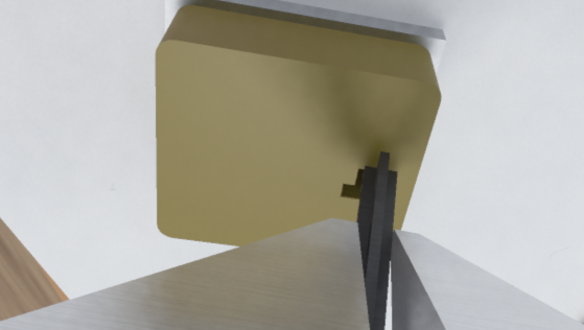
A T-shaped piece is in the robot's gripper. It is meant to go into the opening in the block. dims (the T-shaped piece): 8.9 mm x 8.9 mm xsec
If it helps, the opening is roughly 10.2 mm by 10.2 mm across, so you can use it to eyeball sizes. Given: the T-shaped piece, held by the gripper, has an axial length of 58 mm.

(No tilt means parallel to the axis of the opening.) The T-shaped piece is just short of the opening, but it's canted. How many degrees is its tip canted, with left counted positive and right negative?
-7°
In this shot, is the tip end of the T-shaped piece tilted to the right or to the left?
It's tilted to the right.
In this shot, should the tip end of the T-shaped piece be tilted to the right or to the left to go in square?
It should be tilted to the left.
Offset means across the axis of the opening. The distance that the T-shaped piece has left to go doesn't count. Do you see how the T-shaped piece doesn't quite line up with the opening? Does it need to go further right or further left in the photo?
It needs to go further left.
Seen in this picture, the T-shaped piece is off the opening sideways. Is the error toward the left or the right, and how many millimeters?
Toward the right, 5.9 mm
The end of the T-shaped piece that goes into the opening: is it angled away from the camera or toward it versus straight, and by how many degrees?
Toward the camera, 4°
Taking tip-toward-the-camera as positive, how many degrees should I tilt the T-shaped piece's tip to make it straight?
-4 degrees
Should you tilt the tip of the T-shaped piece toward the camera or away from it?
away
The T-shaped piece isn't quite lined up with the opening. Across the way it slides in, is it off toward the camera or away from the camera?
toward
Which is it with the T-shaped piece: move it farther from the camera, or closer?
Move it farther from the camera, 7.8 mm.
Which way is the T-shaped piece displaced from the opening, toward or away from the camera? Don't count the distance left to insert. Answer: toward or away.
toward
